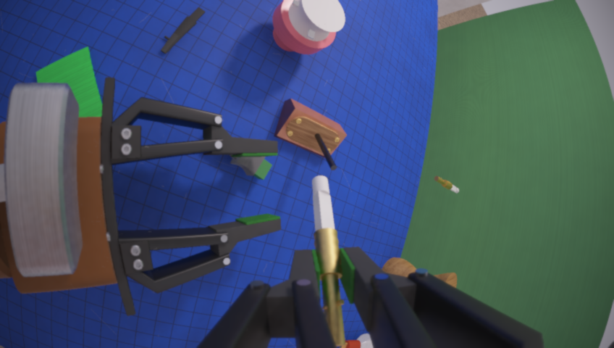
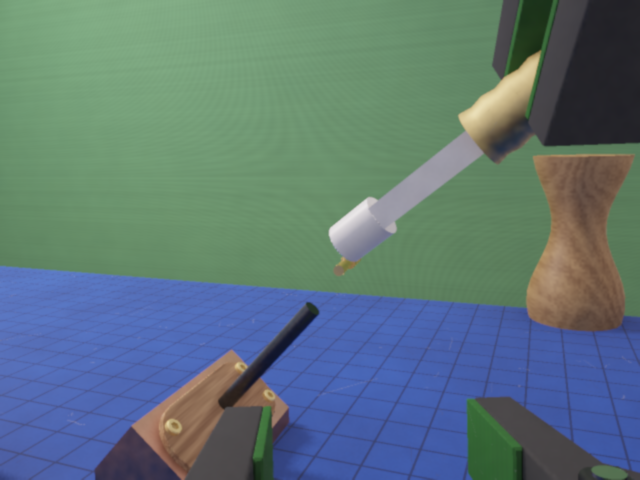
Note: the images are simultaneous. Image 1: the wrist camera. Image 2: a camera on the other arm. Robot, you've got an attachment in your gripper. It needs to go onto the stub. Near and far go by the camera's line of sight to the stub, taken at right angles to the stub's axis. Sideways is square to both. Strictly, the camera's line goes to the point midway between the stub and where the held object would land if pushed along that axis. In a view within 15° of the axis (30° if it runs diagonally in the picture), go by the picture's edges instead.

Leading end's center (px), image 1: [319, 180]
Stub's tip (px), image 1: [333, 167]
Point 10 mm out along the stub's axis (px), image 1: [338, 176]
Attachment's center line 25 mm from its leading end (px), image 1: [323, 214]
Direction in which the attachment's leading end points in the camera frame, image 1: [-0.04, -0.73, 0.69]
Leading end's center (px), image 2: [343, 244]
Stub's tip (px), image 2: [312, 308]
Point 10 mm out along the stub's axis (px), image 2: [334, 284]
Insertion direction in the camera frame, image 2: [-0.62, 0.71, 0.32]
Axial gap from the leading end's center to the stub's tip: 29.3 mm
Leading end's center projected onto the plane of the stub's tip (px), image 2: [267, 329]
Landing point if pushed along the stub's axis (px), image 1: [307, 152]
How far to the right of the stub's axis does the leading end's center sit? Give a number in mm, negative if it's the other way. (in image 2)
-5.2
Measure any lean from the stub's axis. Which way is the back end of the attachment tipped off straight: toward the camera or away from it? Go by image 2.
The back end is tipped toward the camera.
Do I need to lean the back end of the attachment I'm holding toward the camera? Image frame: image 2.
No.
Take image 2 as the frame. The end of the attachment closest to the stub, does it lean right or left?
It leans left.
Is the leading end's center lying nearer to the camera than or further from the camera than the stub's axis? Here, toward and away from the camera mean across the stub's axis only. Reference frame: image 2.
Nearer
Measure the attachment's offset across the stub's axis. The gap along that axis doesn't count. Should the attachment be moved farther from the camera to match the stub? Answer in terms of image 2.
Yes
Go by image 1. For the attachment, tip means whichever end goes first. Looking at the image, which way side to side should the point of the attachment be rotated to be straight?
Left
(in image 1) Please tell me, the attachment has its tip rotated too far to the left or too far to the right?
Too far to the right.
